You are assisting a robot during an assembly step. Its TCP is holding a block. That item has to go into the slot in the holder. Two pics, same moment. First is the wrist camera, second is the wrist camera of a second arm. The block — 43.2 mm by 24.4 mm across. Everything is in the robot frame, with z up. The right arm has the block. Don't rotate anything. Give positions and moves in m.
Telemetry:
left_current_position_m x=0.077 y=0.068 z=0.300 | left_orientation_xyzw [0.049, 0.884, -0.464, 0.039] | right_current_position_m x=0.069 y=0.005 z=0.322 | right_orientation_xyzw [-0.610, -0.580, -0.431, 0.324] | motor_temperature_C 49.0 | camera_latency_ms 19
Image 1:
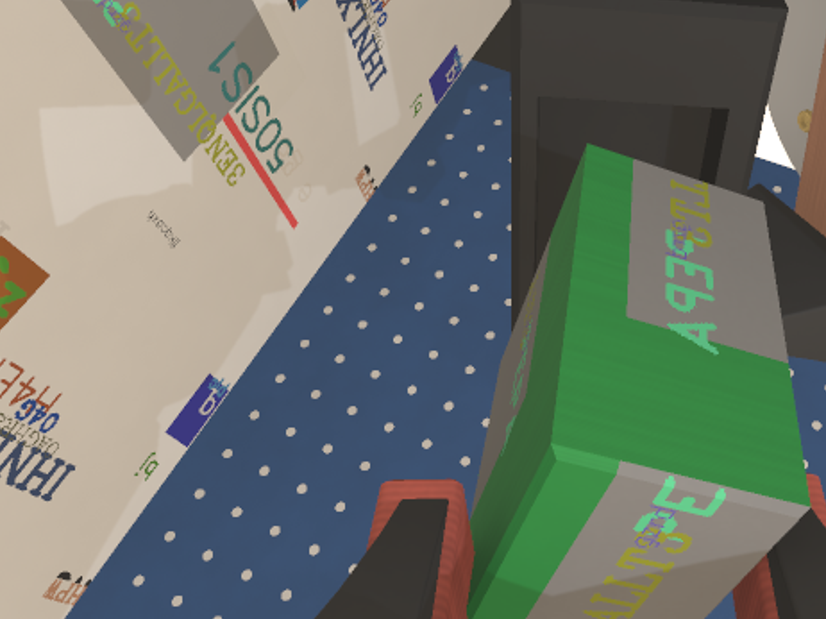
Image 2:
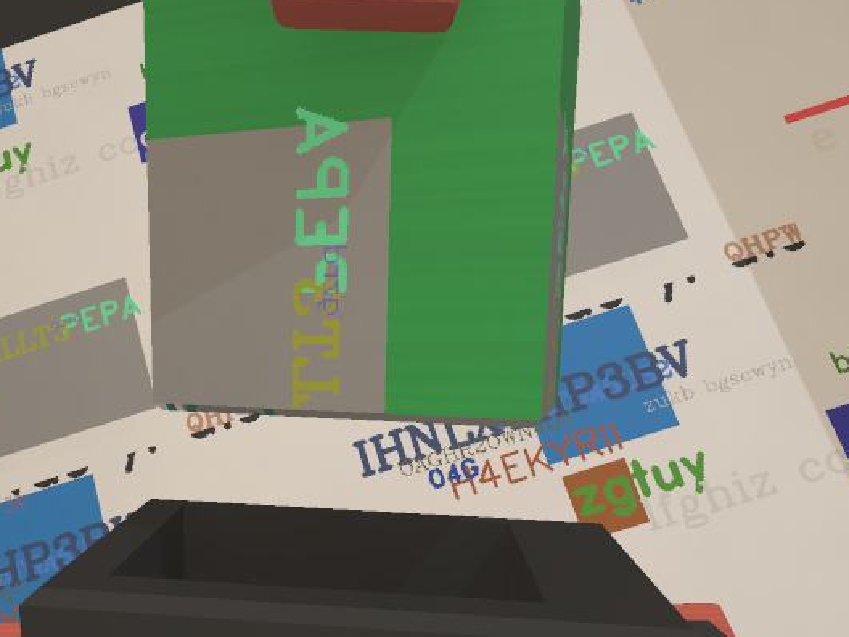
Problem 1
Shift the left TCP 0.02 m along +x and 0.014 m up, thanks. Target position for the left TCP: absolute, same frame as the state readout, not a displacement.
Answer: x=0.097 y=0.068 z=0.314
